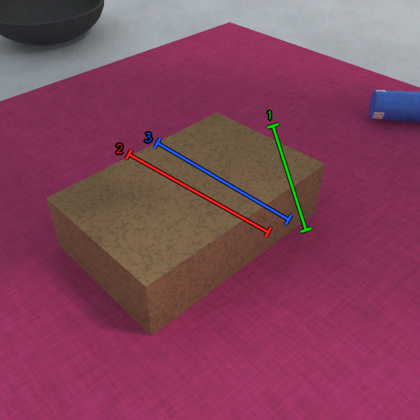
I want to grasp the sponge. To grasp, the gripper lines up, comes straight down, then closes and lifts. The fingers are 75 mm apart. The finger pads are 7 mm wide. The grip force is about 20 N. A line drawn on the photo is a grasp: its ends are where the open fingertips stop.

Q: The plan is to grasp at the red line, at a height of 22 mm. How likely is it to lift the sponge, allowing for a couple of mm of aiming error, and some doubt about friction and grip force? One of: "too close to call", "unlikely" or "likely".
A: likely
